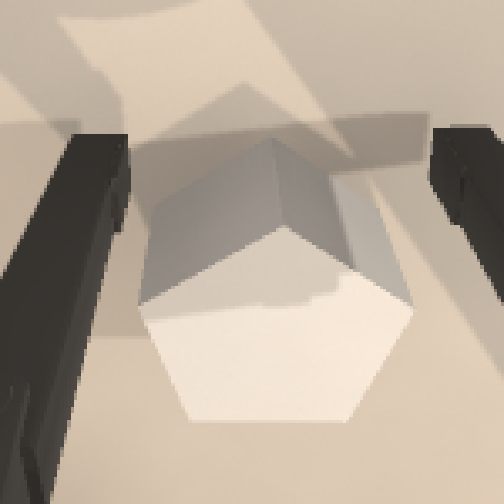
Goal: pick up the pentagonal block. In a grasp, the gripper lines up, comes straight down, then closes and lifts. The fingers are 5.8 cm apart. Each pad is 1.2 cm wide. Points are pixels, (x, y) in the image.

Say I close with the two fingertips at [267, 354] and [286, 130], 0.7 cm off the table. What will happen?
It's held firmly, and lifts cleanly.
